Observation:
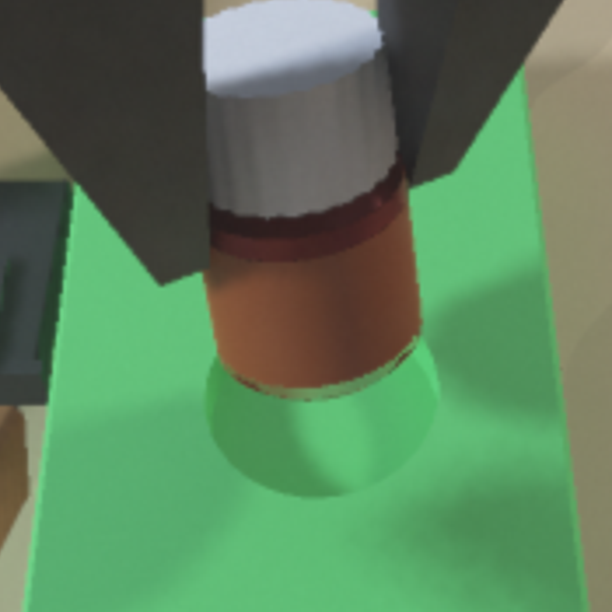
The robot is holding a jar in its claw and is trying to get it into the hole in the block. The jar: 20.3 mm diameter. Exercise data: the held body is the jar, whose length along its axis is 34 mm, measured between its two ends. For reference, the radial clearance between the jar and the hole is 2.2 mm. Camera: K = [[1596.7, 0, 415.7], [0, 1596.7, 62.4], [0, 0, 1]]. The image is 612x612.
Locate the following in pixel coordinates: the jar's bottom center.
[322, 347]
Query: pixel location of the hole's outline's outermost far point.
[311, 293]
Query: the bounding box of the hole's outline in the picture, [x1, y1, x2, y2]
[205, 292, 438, 497]
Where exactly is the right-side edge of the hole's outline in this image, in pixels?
[437, 375]
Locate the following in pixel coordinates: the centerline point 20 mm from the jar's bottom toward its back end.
[296, 175]
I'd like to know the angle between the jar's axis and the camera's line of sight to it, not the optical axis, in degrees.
53
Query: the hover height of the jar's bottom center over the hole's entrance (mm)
12.4
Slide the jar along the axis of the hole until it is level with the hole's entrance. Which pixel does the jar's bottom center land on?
[329, 411]
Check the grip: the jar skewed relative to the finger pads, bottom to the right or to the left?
Left
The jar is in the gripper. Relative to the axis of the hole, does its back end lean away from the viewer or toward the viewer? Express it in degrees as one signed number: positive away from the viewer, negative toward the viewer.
+20
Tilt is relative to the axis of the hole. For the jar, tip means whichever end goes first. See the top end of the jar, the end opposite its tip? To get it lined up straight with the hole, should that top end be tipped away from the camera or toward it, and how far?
Toward the camera, 20 degrees.
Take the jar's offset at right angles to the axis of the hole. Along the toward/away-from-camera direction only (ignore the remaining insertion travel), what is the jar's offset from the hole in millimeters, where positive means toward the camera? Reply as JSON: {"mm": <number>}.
{"mm": 2.6}
